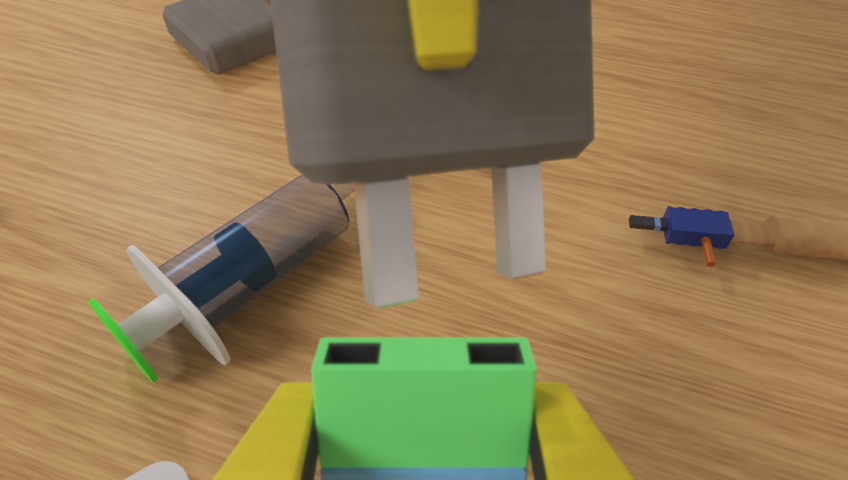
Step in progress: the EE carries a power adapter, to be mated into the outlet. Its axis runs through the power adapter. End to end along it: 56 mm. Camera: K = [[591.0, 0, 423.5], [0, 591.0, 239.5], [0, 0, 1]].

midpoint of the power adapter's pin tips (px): (460, 288)
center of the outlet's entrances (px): (424, 353)
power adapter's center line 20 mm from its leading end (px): (451, 150)
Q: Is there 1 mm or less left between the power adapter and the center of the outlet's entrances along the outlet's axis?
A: no
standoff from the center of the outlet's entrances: 11.6 mm
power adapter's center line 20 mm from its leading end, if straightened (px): (463, 154)
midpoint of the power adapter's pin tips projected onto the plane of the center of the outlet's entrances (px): (458, 356)
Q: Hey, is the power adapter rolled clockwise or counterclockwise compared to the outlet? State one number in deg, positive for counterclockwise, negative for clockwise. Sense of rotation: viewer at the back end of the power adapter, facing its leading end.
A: 28
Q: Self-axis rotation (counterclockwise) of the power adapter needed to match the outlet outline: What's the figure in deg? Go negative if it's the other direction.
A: -28
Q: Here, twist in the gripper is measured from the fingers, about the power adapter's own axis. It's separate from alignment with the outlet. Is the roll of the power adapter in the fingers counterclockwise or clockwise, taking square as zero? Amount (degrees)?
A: 27° counterclockwise
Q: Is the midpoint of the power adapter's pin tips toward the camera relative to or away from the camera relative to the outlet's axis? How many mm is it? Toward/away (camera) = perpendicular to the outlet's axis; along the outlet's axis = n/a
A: 0.5 mm toward
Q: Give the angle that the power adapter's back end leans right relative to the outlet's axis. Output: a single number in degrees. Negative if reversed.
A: -5
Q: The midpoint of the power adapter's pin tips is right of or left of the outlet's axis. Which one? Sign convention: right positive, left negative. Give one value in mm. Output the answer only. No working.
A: 5.3
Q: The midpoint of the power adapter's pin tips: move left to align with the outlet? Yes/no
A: yes
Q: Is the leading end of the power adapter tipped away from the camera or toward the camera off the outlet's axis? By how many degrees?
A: 12° toward
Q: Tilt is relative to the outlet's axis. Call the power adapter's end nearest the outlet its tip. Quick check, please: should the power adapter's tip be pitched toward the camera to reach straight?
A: No
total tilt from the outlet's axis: 13°
